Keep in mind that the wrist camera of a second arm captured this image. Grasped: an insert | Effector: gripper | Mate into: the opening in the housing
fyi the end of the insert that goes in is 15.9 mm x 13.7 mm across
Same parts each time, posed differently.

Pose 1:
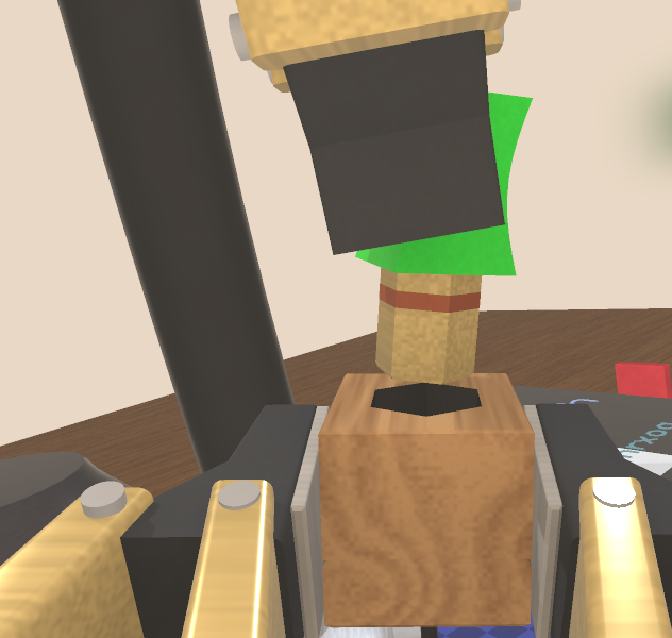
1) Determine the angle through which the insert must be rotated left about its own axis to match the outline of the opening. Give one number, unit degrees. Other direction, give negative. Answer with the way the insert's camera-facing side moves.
21
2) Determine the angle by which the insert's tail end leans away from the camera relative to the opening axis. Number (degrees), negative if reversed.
-1
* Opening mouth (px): [426, 397]
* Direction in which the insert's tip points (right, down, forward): [-0.07, 0.98, 0.18]

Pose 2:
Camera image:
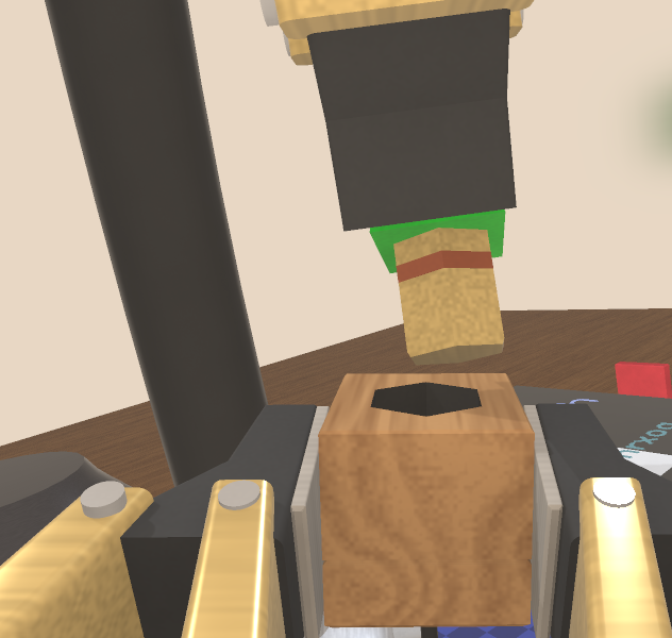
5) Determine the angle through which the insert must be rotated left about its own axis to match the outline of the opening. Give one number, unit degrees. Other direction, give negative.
-4
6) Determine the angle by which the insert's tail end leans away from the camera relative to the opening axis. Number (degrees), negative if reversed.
23
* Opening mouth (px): [426, 397]
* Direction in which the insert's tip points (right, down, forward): [0.13, 0.97, -0.22]

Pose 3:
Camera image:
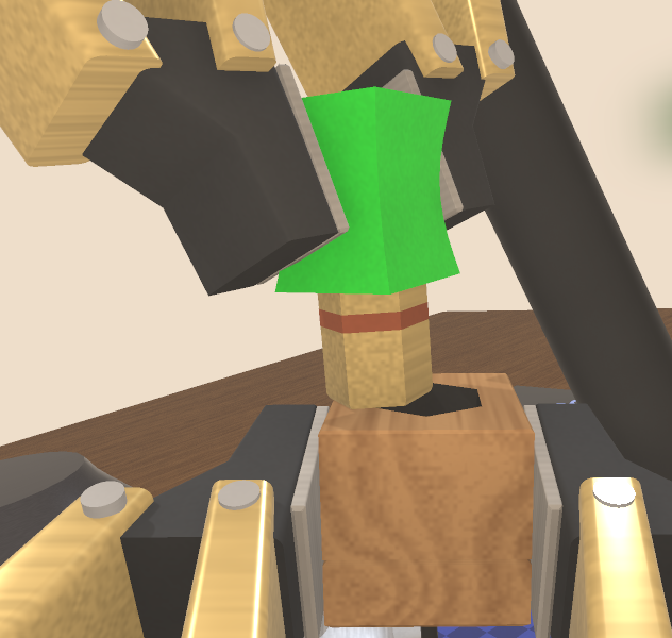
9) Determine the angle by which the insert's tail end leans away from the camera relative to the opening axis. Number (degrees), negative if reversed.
0
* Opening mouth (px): [426, 397]
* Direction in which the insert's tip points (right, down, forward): [0.06, 0.98, 0.18]

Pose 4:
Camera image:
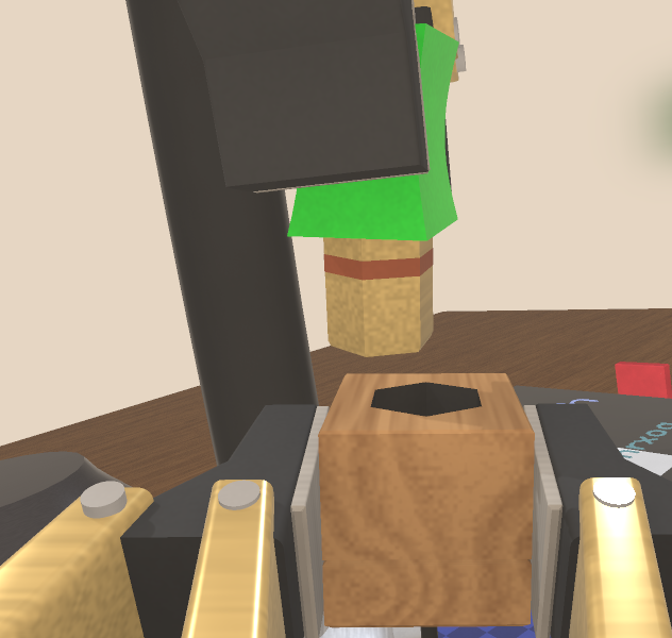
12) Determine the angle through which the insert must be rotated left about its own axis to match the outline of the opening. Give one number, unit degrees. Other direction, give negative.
-14
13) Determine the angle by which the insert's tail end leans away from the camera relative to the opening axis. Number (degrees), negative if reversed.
-6
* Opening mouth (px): [426, 397]
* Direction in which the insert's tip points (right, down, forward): [0.00, 0.96, 0.27]

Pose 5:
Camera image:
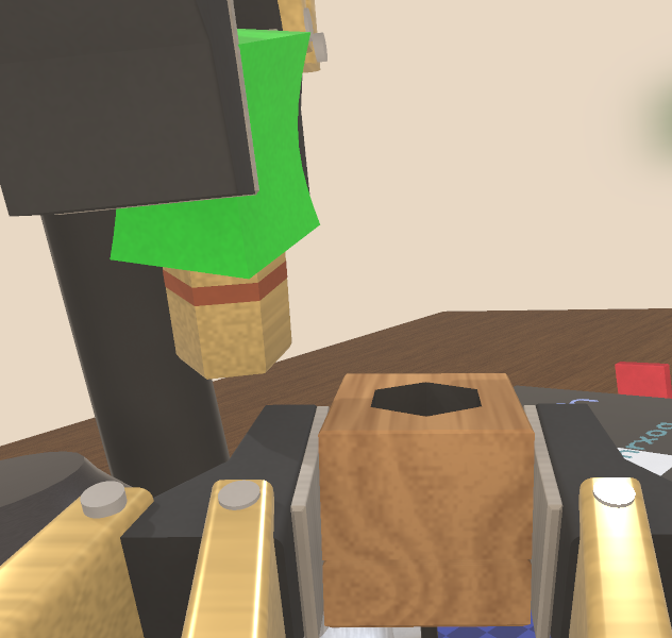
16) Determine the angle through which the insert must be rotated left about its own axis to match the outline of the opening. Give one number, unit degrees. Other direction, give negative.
-16
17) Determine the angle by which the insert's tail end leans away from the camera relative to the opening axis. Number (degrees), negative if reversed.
-17
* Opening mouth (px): [426, 397]
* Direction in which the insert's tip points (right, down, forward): [-0.02, 0.89, 0.45]

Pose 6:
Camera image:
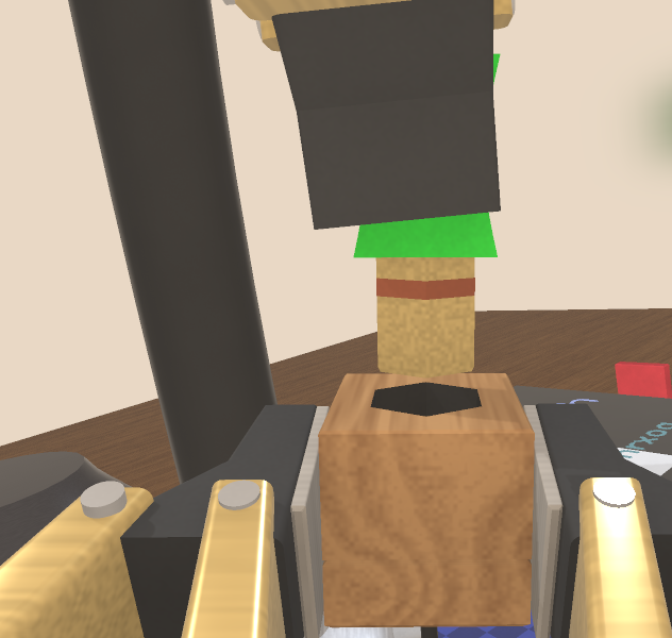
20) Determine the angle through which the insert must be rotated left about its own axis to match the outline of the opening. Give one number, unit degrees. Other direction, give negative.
0
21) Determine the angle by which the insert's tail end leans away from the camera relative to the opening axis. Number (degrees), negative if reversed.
0
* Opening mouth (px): [426, 397]
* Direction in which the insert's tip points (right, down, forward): [0.00, 0.99, 0.17]

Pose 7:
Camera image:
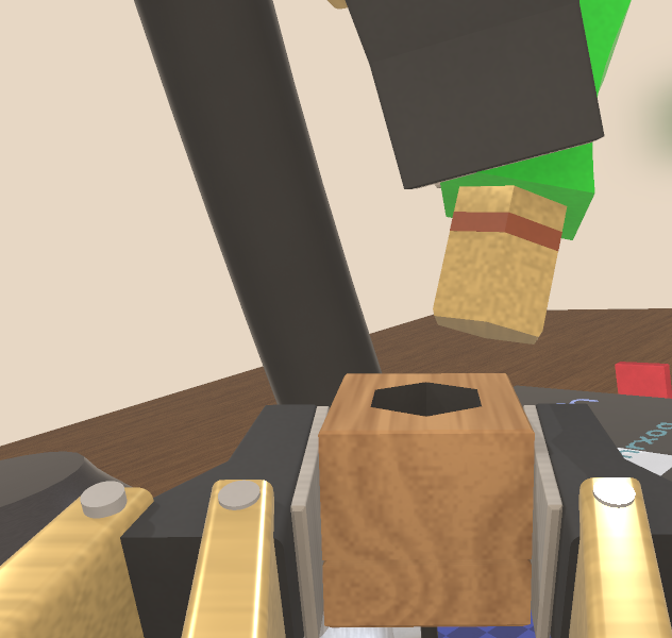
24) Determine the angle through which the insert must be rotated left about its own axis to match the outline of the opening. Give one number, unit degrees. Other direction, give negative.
-7
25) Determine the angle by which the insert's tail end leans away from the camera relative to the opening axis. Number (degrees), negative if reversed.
18
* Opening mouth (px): [426, 397]
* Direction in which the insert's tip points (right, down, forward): [-0.21, 0.97, -0.14]

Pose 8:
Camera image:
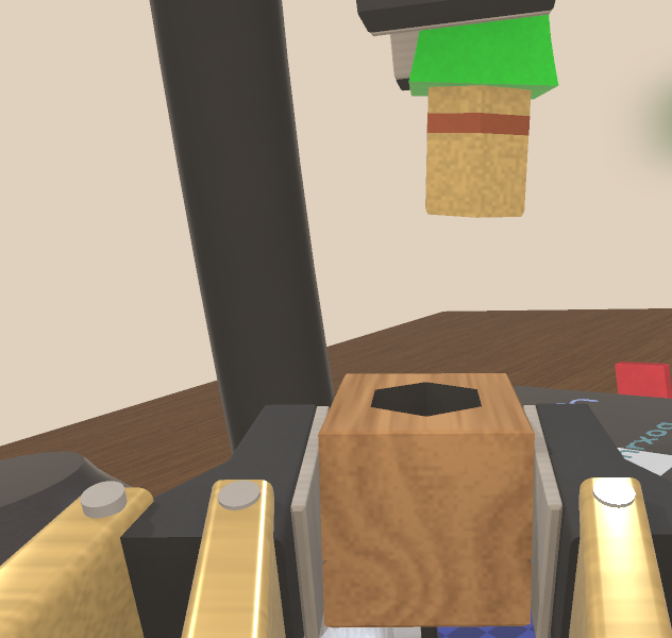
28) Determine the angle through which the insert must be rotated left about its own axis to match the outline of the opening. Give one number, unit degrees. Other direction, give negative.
0
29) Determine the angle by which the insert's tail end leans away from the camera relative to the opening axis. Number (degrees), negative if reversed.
-3
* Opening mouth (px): [426, 397]
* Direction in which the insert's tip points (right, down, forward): [-0.03, 0.97, 0.22]
